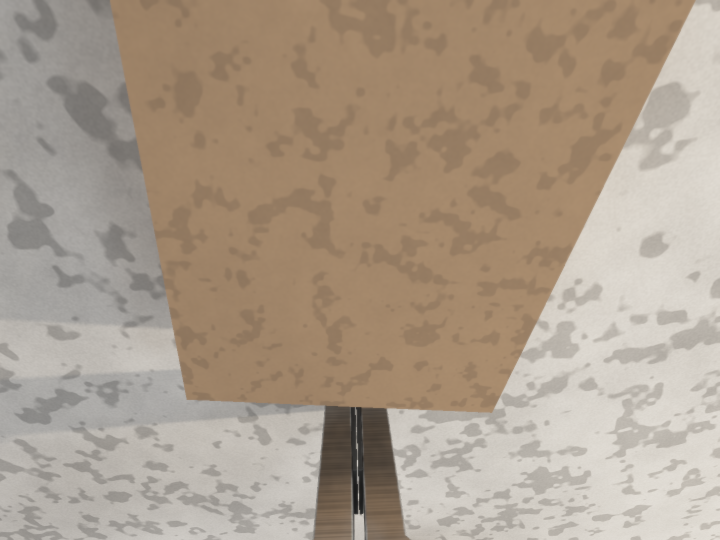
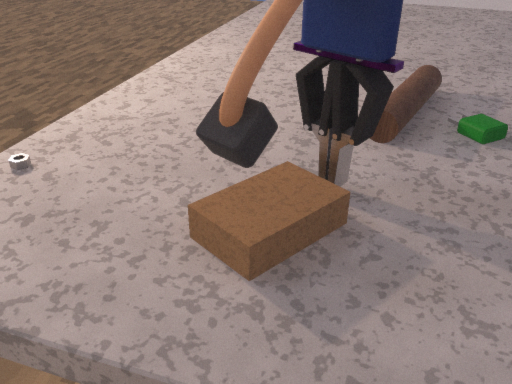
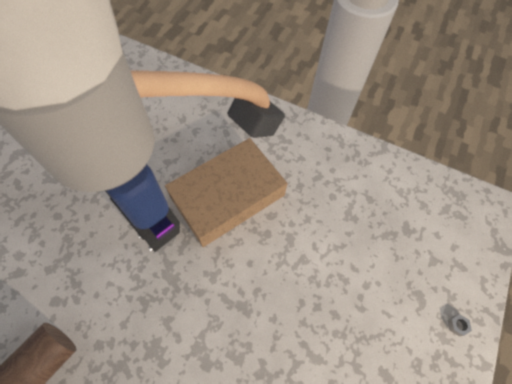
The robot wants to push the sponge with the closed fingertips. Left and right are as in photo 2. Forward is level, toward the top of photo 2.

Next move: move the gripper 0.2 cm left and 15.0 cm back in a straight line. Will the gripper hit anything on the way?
Yes.
